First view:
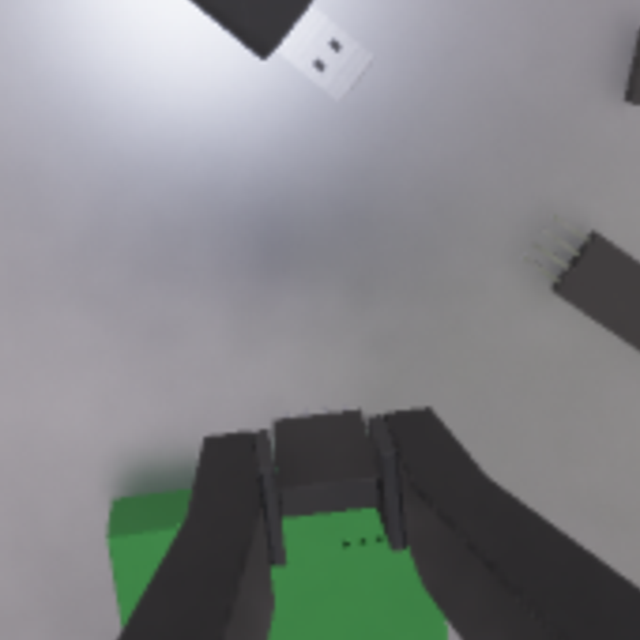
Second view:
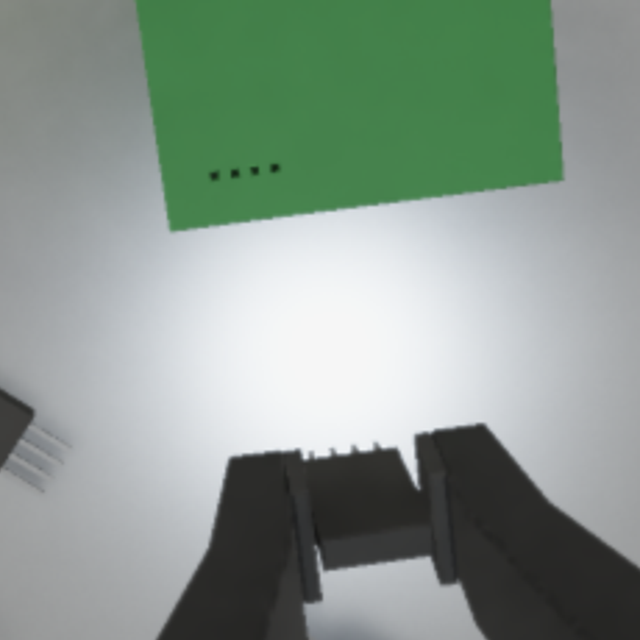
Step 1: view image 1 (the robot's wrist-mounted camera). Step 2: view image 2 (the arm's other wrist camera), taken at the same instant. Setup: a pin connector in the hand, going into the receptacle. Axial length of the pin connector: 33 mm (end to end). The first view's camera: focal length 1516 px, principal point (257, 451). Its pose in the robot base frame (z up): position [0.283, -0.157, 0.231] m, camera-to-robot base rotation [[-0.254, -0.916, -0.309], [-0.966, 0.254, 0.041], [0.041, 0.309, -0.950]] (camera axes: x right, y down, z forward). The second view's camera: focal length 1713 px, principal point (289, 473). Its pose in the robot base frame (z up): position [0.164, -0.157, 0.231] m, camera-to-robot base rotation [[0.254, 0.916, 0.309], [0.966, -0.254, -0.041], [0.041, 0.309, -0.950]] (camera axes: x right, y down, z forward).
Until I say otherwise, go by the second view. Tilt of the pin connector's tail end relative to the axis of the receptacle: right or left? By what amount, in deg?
2° right
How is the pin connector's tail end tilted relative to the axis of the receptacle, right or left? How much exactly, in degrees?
2° right
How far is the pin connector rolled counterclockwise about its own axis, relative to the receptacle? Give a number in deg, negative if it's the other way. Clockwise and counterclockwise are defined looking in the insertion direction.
0
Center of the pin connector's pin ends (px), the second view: (343, 448)
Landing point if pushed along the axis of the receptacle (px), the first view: (302, 361)
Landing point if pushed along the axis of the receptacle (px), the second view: (329, 390)
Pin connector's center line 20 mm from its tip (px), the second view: (362, 504)
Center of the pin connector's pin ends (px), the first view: (315, 410)
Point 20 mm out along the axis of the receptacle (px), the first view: (387, 593)
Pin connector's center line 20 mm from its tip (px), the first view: (323, 460)
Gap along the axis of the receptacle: 25 mm
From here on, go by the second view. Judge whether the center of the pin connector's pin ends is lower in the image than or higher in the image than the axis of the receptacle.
Lower
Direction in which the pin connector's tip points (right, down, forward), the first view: [-0.01, -0.31, 0.95]
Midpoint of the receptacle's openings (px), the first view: (370, 541)
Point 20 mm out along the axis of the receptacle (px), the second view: (247, 197)
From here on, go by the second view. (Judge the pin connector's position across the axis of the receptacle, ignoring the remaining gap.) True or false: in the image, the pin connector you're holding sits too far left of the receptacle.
False
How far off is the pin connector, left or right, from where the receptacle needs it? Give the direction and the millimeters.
11 mm right
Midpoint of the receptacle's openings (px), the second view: (244, 172)
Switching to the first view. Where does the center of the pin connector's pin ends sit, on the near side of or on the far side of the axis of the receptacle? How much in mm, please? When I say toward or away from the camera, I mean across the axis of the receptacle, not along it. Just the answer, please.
30 mm to the near side
